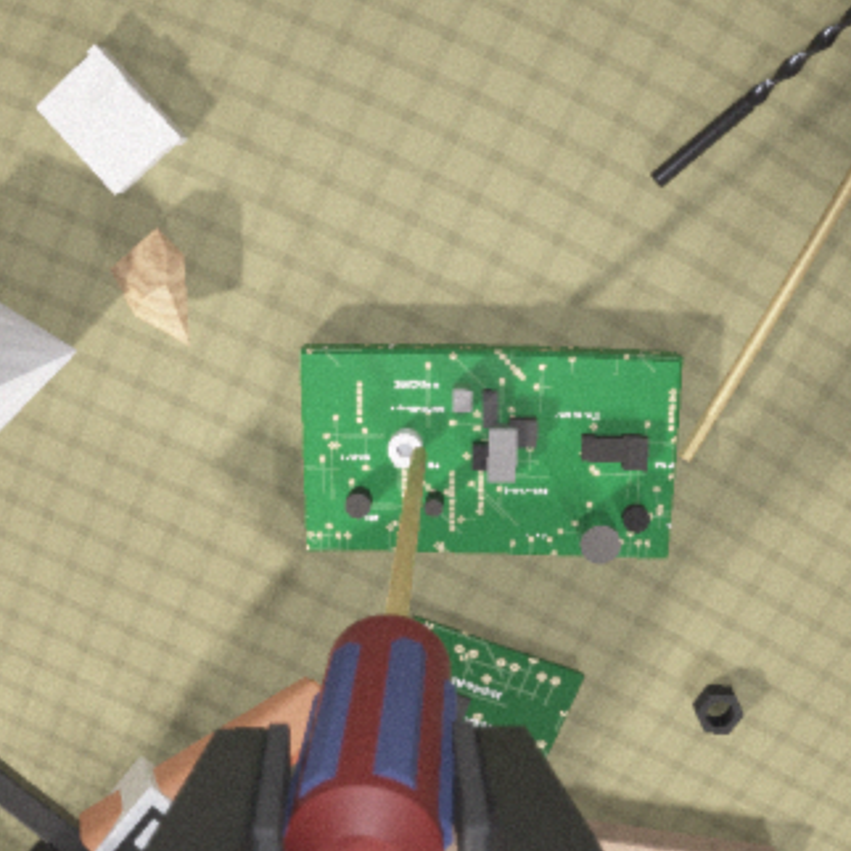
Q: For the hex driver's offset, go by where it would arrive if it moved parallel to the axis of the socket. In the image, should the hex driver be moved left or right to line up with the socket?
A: Left
